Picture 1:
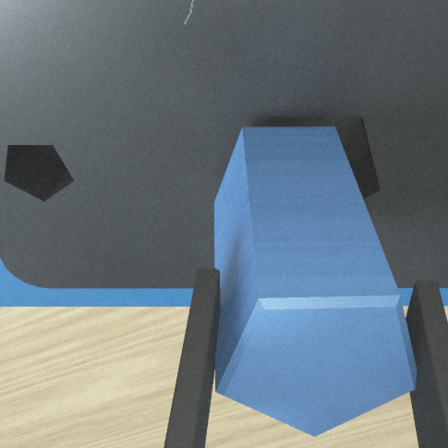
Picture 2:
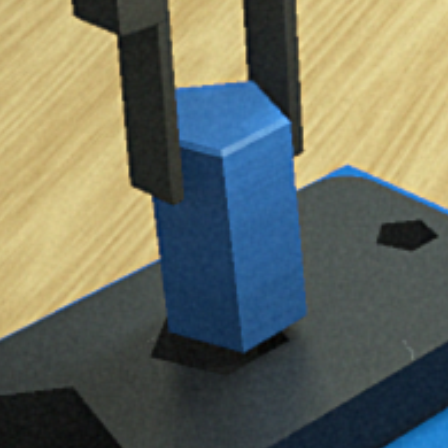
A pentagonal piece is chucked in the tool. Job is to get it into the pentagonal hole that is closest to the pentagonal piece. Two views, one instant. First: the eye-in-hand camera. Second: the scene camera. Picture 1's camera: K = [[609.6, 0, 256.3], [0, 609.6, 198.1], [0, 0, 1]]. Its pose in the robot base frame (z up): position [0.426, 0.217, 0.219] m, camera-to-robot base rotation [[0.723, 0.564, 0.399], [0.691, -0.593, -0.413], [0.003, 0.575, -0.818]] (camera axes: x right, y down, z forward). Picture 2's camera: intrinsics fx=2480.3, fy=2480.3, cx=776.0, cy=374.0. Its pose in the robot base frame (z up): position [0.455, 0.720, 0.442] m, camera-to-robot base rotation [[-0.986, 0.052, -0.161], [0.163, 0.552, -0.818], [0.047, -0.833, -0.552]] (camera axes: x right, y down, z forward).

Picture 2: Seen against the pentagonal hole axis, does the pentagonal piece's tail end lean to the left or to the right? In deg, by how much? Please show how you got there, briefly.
Tip at [236, 314]
50 mm back along its center line: [219, 151]
If it were straight, that would be at [221, 143]
The difference has a component of 3.6 px to the left
At about 4.13 px/mm, that's 3.6 / 4.13 = 0.9 mm
Its tail end leans asin(0.9 / 50) = 1° that way, so its tip points to the right
=> Left, 1°

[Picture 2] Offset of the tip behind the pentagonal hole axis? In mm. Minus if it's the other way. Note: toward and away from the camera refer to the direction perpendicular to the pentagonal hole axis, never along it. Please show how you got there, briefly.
Picture 2: tip at [236, 314], pentagonal hole at [217, 336]
Picture 1: tip at [285, 179], pentagonal hole at [312, 170]
Let g be the gap along the axis, d the offset away from picture 2's camera, and s the offset to the right in picture 2
s ≈ 5.2 mm
In picture 2 it looks 5.5 mm out along the axis: 0.84 g + 0.54 d = 5.5
In picture 1 it looks -7.0 mm across the axis (right is positive): -0.77 d - 0.64 s = -7.0
Solving: g = 3.5 mm, d = 4.8 mm
=> +4.8

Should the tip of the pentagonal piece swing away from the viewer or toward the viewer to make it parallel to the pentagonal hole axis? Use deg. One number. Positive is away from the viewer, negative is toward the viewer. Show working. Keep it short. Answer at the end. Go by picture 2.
Tip at [236, 314]
50 mm back along its center line: [219, 151]
If it were straight, that would be at [221, 143]
The difference has a component of 6.8 px toward the viewer
At about 1.92 px/mm, that's 6.8 / 1.92 = 3.5 mm
Its tail end leans asin(3.5 / 50) = 4° that way, so its tip points away from the viewer
=> -4

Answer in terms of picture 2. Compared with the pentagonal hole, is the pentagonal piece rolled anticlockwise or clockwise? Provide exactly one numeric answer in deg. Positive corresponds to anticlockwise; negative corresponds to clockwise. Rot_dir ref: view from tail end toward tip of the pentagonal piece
-2

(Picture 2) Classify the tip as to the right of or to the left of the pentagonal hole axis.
Right

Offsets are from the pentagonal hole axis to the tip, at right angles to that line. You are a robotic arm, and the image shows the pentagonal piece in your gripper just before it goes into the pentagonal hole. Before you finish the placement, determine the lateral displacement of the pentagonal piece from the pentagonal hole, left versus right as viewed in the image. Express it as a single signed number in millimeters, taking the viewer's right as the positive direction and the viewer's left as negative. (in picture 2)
+5.2 mm

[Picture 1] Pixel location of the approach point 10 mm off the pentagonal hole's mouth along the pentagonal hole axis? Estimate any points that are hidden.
[315, 193]

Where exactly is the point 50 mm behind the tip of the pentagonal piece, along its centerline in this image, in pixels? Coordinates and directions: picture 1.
[313, 323]

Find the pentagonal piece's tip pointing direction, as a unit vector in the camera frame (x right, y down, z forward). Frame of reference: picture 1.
[-0.06, -0.54, 0.84]

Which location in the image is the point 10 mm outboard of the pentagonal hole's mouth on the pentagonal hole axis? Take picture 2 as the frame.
[214, 303]

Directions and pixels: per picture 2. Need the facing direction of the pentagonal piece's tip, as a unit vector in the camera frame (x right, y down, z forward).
[-0.05, 0.79, 0.61]

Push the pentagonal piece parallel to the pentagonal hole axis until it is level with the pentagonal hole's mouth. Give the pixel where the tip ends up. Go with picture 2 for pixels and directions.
[237, 325]

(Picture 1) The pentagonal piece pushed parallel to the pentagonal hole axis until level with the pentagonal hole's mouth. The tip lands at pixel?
[284, 171]
